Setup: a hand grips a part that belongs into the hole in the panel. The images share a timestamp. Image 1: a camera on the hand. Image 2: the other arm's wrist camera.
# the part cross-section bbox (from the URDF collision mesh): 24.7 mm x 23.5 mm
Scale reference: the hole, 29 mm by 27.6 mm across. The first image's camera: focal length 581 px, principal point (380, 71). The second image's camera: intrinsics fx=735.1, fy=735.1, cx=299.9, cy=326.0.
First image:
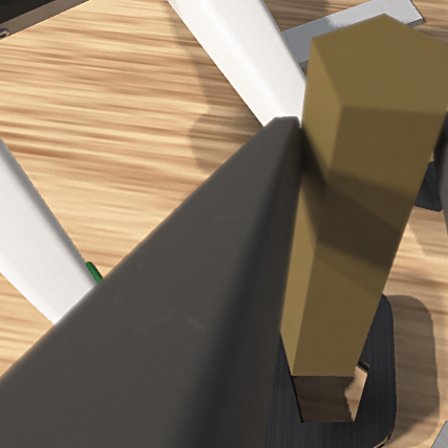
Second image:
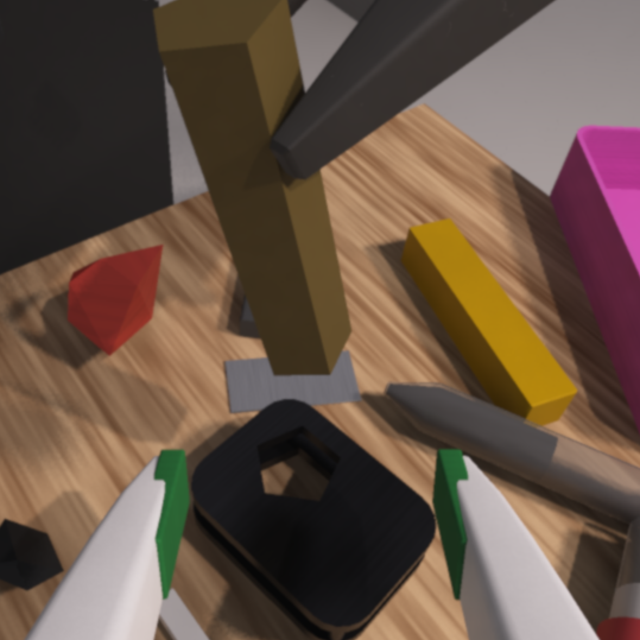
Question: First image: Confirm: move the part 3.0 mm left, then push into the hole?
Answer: Not yet. Swing the part's top 10° left and 10° down in the image, pivoting on its tip. Then make that move, and slide it straight in.
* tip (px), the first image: (323, 333)
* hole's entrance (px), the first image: (328, 381)
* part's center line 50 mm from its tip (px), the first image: (349, 226)
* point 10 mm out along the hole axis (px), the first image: (326, 375)
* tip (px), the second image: (306, 343)
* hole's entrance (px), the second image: (297, 463)
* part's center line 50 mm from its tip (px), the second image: (268, 207)
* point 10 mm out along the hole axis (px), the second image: (299, 448)
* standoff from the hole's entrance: 62.8 mm
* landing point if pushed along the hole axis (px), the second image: (290, 457)
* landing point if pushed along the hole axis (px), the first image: (337, 381)
